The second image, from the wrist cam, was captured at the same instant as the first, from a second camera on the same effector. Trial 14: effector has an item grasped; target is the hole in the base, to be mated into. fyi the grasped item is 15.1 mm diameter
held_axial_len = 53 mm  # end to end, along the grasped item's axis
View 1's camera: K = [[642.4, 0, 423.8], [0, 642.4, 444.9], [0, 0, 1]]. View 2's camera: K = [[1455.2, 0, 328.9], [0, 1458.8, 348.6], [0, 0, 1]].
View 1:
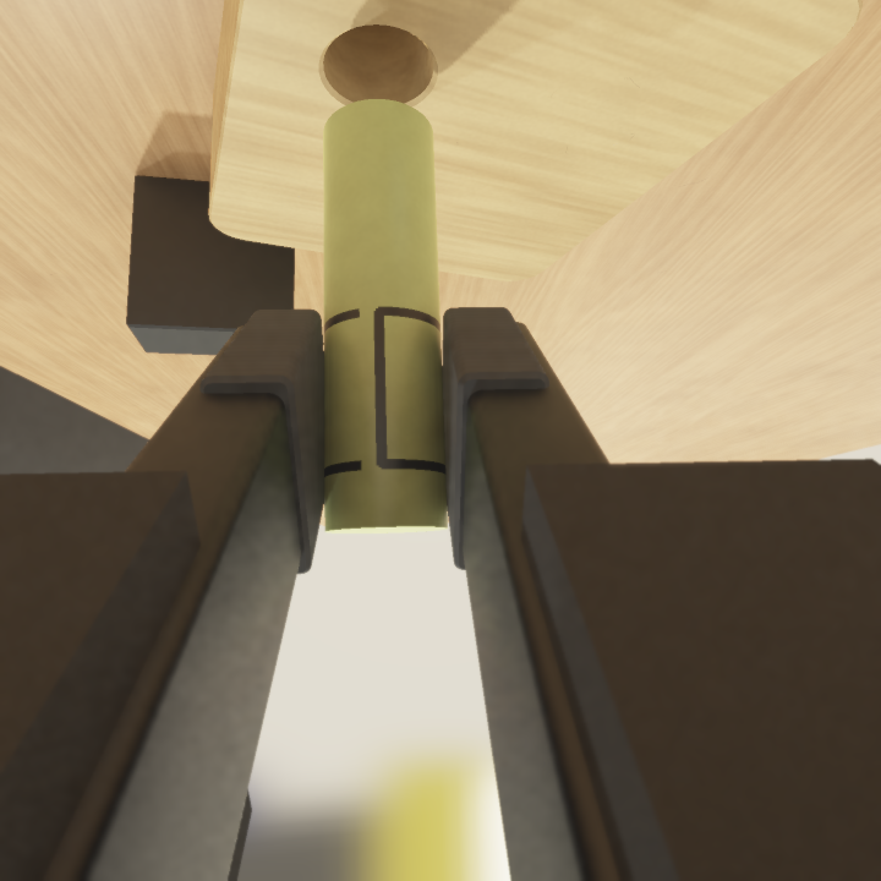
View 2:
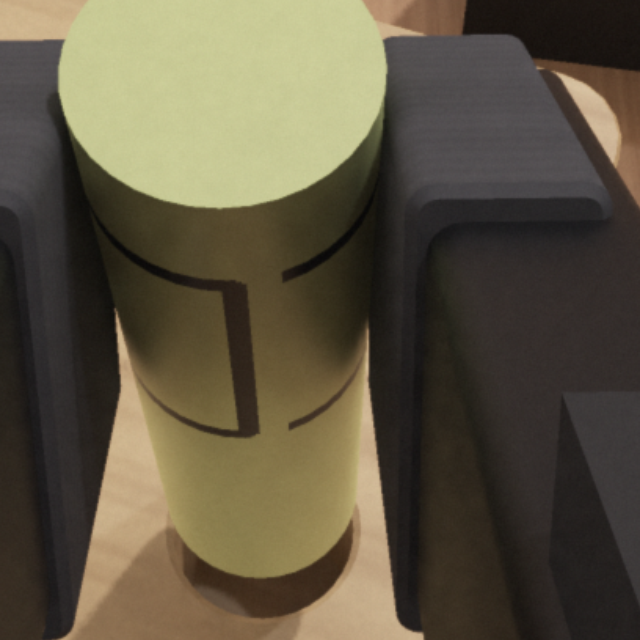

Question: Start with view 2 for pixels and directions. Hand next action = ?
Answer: It's lined up and straight, so guide it straight in.
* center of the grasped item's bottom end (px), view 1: x=378, y=137
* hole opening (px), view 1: x=378, y=73
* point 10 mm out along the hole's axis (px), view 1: x=379, y=137
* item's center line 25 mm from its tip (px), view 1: x=382, y=310
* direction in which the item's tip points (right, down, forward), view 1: [-0.03, -0.98, 0.18]
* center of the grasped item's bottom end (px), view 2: x=261, y=485
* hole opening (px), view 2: x=263, y=527
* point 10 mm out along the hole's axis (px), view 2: x=260, y=485
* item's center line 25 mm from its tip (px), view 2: x=248, y=343
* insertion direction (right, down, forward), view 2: [-0.01, 0.44, 0.90]
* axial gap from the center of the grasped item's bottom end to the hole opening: 10.0 mm
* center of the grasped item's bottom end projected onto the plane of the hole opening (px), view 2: x=265, y=527
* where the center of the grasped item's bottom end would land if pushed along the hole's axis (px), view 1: x=377, y=73
